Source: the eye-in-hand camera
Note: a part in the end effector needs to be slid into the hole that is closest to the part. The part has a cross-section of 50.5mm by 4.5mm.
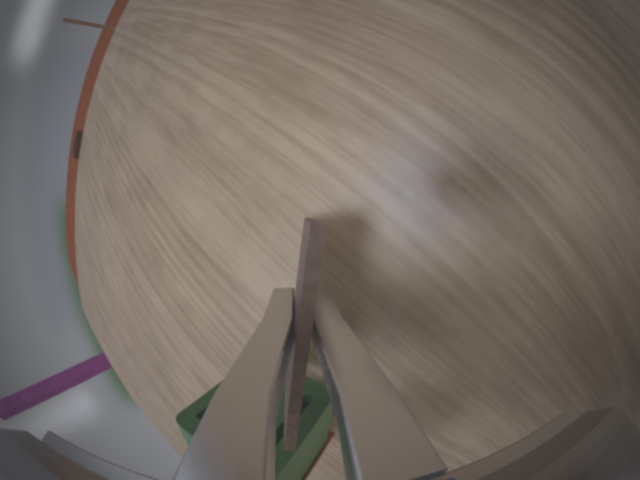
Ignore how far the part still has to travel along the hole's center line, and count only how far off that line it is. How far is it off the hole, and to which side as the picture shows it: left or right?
1.2 mm to the right
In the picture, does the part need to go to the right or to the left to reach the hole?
It needs to go to the left.
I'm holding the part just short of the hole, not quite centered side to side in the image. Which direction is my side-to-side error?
Rightward.
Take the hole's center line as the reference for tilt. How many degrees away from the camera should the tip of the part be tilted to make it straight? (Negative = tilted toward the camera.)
7.3°
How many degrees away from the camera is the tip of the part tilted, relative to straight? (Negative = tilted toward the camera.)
-7.3°
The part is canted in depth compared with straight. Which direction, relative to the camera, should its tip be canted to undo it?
Away from the camera
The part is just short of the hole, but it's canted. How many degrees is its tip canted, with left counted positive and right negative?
+4.1°
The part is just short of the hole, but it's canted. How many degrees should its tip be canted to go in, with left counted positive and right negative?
-4.1°
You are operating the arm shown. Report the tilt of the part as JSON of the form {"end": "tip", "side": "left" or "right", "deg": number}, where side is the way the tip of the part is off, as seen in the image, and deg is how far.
{"end": "tip", "side": "left", "deg": 4.1}
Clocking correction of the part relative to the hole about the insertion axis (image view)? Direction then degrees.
CW 30.4 deg
